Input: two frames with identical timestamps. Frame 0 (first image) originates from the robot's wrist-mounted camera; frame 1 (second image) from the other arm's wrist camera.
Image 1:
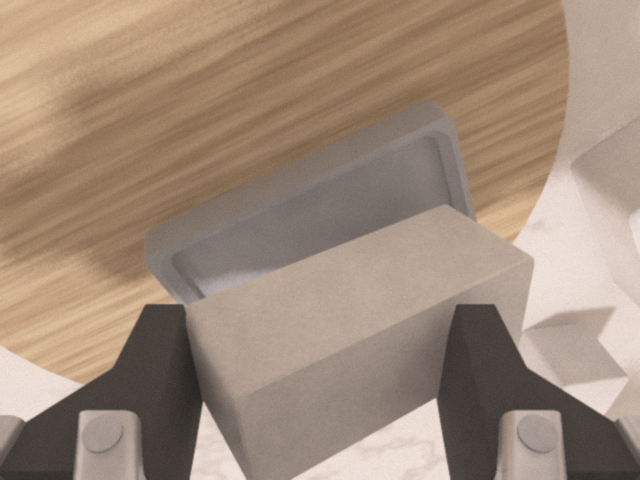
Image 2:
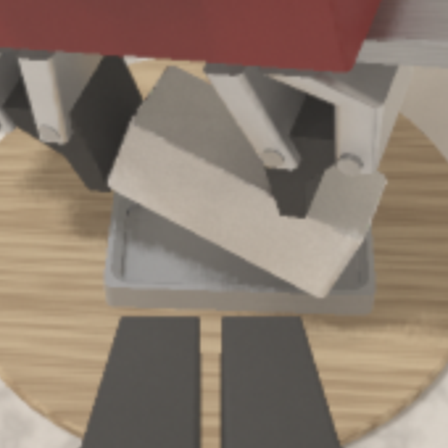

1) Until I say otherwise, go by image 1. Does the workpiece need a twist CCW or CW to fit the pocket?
It needs a 19° twist CCW.

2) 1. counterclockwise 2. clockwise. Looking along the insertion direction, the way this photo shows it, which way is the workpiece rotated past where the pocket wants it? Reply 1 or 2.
2

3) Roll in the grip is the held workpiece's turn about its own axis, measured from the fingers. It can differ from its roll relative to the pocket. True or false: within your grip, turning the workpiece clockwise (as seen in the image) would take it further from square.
False

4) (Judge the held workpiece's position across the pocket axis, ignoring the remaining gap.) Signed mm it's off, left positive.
2.3 mm

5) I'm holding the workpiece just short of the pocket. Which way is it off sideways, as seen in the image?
Left.

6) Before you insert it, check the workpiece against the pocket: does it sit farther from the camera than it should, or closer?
Farther

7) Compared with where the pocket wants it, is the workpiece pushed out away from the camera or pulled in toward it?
Pushed out

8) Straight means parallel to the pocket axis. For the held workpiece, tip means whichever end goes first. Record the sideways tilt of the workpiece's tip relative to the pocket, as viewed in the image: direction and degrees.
Left, 17°

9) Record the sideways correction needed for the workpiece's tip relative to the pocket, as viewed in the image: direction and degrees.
Right, 17°

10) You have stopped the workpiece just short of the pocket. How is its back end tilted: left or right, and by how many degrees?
Right, 17°
